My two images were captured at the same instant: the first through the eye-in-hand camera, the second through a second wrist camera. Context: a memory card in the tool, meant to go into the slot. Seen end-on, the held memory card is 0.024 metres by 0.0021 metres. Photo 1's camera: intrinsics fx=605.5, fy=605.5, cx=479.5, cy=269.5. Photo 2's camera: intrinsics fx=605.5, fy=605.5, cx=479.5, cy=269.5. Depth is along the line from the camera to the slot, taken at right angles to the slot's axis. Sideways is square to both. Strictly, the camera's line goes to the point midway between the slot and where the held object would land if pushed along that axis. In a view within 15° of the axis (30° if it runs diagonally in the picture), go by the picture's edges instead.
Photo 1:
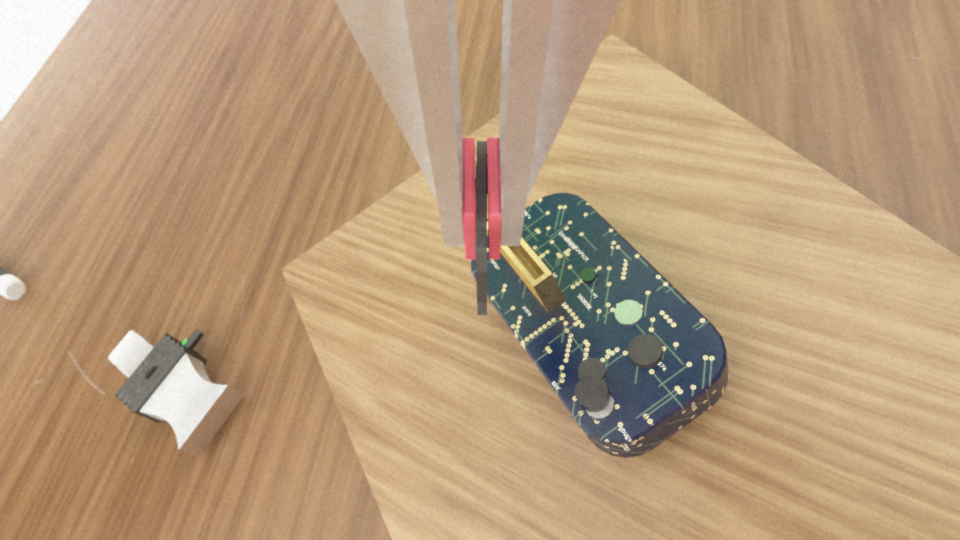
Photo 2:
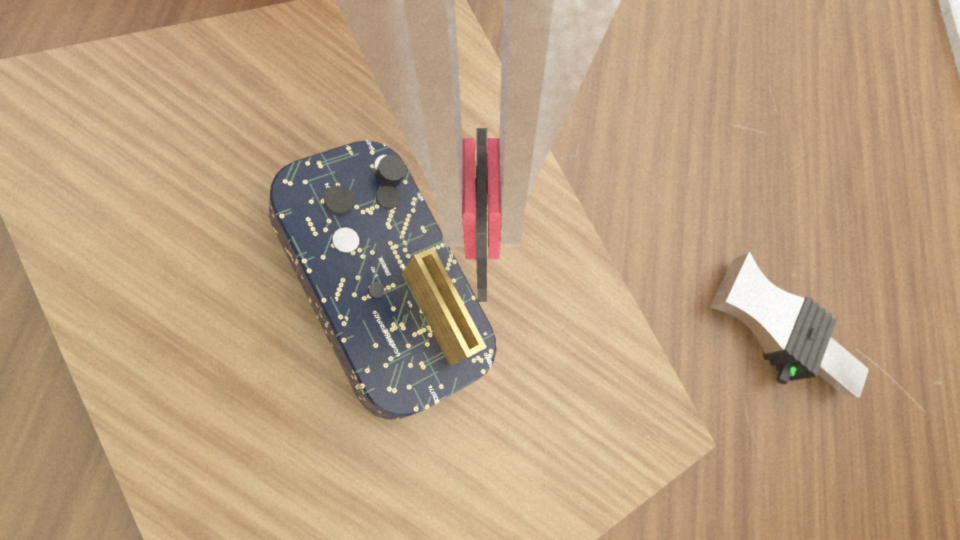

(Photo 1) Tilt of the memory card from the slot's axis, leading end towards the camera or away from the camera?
Away

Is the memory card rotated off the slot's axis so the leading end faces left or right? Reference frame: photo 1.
Left

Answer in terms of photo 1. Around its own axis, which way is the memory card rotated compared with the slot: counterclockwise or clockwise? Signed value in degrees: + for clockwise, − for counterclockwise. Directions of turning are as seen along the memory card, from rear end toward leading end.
+32

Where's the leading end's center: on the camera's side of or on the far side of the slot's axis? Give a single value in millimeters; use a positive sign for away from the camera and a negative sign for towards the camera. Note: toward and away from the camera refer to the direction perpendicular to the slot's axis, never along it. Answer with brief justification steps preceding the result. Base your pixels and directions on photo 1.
Photo 1: leading end at [482, 267], slot at [513, 245]
Photo 2: leading end at [482, 255], slot at [450, 301]
Let g be the gap along the axis, d the offset away from photo 1's camera, and s the offset to the right in photo 1
s ≈ -9.3 mm
In photo 1 it looks -0.9 mm out along the axis: 0.63 g + 0.78 d + 0.04 s = -0.9
In photo 2 it looks -3.3 mm across the axis (down is positive): 0.95 d - 0.31 s = -3.3
Solving: g = 7.2 mm, d = -6.5 mm
Final answer: -6.5
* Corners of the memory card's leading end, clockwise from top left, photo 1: [478, 223], [487, 223], [486, 315], [477, 315]
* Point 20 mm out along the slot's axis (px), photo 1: [486, 196]
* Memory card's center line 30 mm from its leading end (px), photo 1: [481, 198]
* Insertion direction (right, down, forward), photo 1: [0.35, 0.51, 0.78]
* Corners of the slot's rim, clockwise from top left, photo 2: [421, 258], [431, 253], [479, 344], [469, 350]
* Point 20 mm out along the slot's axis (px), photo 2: [478, 277]
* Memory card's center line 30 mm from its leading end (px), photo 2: [481, 184]
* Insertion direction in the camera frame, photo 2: [-0.34, 0.29, 0.90]
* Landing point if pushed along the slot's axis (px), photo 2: [472, 264]
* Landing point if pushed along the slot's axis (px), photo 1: [492, 282]
